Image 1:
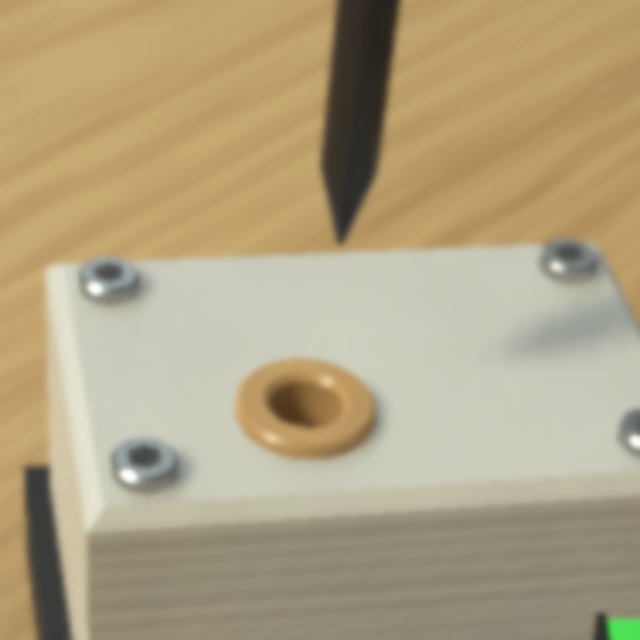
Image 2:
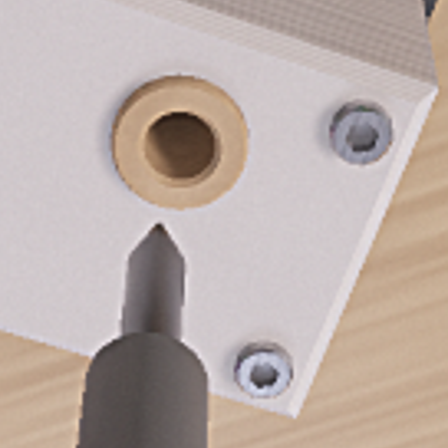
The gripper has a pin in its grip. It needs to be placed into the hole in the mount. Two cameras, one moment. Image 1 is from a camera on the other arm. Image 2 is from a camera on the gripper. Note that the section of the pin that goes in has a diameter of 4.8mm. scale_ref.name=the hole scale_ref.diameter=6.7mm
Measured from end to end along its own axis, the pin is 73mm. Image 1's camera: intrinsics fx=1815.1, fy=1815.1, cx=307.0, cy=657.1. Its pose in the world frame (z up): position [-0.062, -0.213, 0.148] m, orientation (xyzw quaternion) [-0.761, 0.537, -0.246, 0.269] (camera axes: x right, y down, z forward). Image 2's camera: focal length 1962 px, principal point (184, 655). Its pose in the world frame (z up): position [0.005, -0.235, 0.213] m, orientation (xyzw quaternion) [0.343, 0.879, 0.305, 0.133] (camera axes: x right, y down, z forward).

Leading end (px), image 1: (340, 242)
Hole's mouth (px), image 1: (306, 399)
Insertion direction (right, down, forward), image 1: [-0.09, 0.67, 0.73]
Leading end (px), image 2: (159, 225)
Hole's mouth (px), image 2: (179, 148)
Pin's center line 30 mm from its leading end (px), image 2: (144, 415)
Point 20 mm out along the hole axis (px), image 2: (173, 250)
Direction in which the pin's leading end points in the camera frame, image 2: [0.03, -0.63, 0.78]
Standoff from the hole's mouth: 1.66 cm
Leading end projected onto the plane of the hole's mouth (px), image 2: (165, 142)
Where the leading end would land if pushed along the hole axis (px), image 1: (322, 399)
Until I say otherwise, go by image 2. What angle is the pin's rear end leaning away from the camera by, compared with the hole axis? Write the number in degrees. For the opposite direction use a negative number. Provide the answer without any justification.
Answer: 0
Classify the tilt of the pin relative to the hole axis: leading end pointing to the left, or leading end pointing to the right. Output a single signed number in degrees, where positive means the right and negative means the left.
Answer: 0
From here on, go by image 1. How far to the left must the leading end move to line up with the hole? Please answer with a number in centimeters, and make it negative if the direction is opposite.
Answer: +0.13
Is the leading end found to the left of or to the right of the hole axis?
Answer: Right
